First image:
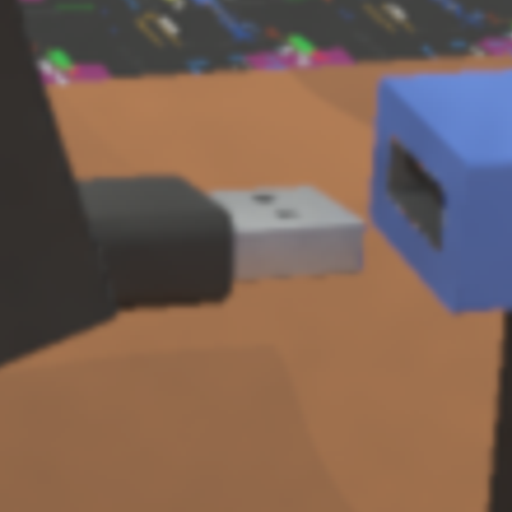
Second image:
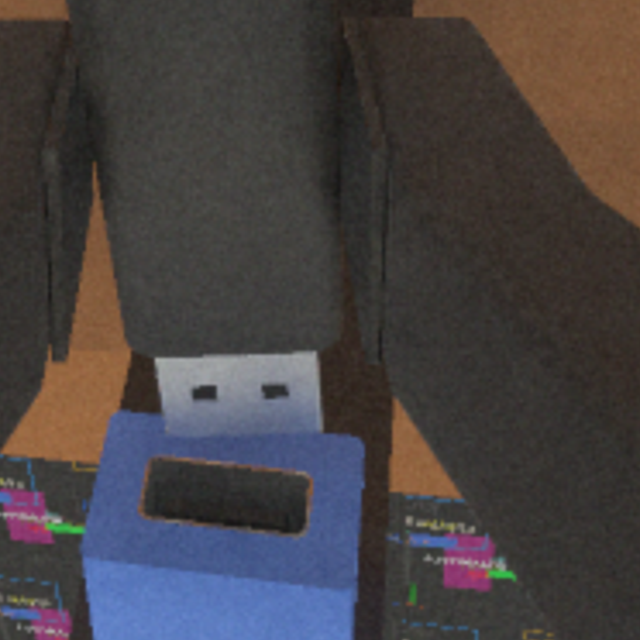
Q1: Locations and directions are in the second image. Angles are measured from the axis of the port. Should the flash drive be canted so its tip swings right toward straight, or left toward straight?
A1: Left

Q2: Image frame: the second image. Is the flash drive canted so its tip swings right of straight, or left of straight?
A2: Right

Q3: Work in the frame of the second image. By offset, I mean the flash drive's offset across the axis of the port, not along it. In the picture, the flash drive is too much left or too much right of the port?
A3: Too much right

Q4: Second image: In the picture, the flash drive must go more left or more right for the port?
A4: More left

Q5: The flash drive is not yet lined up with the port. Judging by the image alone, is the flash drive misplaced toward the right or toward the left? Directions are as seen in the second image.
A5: Toward the right

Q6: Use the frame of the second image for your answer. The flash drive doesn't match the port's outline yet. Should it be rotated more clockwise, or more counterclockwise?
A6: It should be rotated more clockwise.

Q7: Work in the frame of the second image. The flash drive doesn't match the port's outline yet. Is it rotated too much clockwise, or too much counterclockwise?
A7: It's rotated too much counterclockwise.

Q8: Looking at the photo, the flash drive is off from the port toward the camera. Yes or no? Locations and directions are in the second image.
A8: No

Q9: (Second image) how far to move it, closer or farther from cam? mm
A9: closer, 3 mm
